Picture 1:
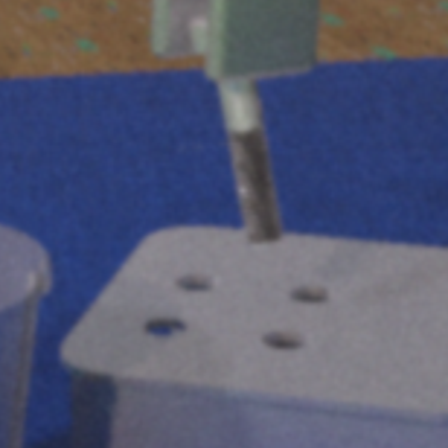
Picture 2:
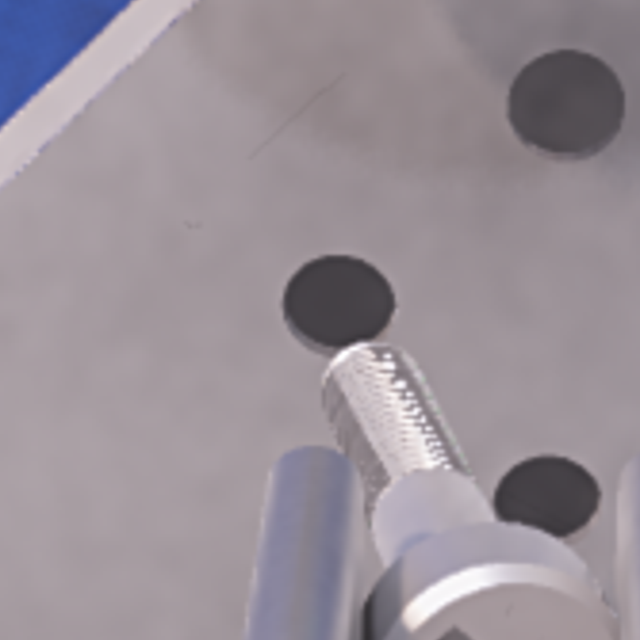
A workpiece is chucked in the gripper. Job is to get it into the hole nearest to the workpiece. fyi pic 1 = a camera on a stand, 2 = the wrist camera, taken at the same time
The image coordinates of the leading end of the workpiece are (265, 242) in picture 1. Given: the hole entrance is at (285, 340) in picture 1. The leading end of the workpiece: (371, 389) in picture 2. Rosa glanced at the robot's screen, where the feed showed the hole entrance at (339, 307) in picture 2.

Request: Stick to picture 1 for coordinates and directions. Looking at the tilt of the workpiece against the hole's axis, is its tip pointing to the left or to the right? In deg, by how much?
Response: right, 10°
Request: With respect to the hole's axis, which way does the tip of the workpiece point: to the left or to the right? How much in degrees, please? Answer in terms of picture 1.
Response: right, 10°
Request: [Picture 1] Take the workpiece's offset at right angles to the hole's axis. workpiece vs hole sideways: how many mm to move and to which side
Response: 3 mm, right
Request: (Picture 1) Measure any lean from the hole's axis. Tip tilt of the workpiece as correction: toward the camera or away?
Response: As correction, the tip should be tilted 8° away from the camera.
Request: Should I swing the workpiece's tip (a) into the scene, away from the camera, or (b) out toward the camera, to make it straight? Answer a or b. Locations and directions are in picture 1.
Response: a
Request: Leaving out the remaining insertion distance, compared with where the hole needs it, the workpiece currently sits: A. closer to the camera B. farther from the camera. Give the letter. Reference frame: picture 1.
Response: B
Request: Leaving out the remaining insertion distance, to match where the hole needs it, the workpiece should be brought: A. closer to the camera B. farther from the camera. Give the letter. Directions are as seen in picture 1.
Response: A
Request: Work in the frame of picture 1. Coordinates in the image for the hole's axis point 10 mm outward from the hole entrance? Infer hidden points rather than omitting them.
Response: (285, 279)
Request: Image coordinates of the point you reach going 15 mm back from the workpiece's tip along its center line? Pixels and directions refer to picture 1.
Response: (248, 147)
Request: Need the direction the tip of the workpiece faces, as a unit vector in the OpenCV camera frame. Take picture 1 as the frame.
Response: [0.19, 0.98, 0.10]
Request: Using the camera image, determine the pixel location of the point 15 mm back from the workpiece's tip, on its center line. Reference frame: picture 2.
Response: (418, 495)
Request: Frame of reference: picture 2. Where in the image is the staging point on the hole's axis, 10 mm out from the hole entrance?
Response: (330, 374)
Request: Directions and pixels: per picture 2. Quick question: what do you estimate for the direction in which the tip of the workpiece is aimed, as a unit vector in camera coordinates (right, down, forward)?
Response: [-0.20, -0.38, 0.90]
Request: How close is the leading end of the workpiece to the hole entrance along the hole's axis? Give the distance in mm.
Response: 16 mm
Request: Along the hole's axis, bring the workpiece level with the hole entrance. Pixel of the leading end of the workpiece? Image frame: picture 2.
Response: (382, 281)
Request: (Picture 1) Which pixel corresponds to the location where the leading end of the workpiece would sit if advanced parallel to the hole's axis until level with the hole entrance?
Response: (266, 336)
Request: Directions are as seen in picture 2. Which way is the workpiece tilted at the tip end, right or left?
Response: Left
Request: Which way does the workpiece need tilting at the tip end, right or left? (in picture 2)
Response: Right
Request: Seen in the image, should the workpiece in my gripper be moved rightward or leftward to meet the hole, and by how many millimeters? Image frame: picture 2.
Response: Leftward, 2 mm
